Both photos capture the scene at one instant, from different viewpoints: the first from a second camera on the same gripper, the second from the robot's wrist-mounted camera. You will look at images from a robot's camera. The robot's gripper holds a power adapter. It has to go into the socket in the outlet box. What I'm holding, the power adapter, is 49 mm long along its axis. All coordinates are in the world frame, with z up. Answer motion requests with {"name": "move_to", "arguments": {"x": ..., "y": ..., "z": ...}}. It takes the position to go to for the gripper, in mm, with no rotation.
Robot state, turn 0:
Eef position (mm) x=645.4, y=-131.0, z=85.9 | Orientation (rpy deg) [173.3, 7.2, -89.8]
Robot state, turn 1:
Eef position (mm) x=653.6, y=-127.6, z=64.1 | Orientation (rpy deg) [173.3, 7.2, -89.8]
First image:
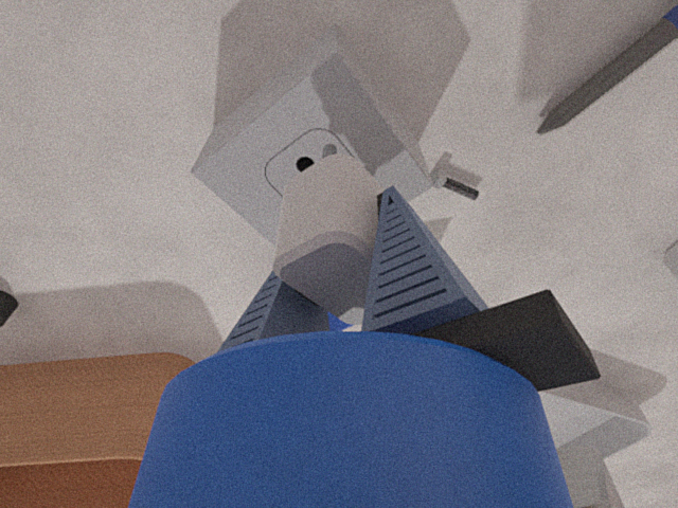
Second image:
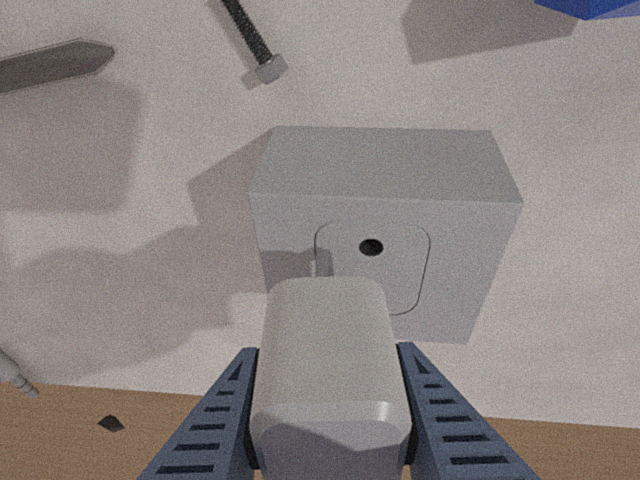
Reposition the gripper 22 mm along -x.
{"name": "move_to", "arguments": {"x": 631.6, "y": -127.6, "z": 64.1}}
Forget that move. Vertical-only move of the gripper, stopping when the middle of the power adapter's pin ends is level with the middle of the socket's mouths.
{"name": "move_to", "arguments": {"x": 653.6, "y": -127.6, "z": 61.0}}
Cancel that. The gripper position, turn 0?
x=645.4, y=-131.0, z=85.9
